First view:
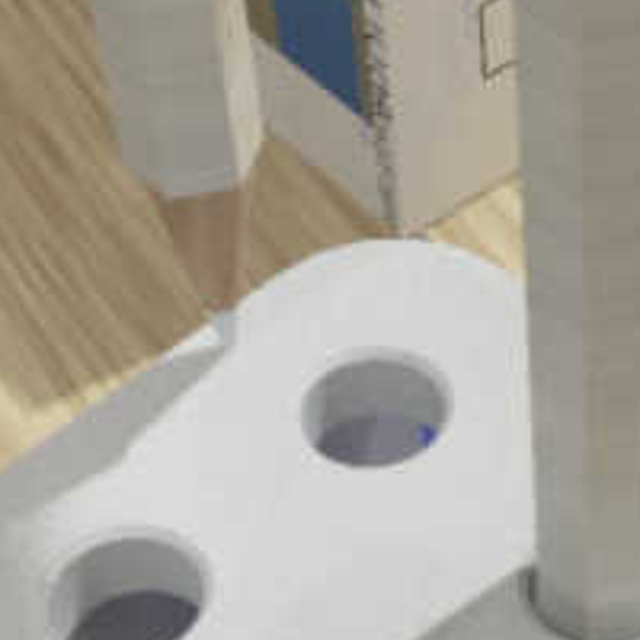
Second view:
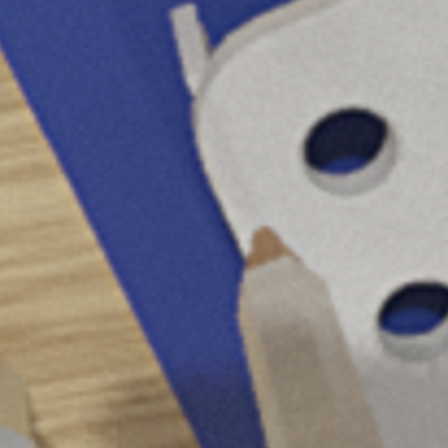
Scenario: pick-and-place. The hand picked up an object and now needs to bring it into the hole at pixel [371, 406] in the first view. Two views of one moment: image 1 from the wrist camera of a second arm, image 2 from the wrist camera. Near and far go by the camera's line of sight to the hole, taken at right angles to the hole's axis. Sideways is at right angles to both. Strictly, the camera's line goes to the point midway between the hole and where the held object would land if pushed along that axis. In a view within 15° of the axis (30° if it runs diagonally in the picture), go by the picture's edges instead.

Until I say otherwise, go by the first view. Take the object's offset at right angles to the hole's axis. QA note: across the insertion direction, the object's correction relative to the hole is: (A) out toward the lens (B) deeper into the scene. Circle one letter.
A
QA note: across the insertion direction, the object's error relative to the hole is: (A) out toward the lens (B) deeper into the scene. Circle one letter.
B
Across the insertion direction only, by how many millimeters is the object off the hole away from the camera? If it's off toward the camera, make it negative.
+8.5 mm
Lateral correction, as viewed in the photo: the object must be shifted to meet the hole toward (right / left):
Right
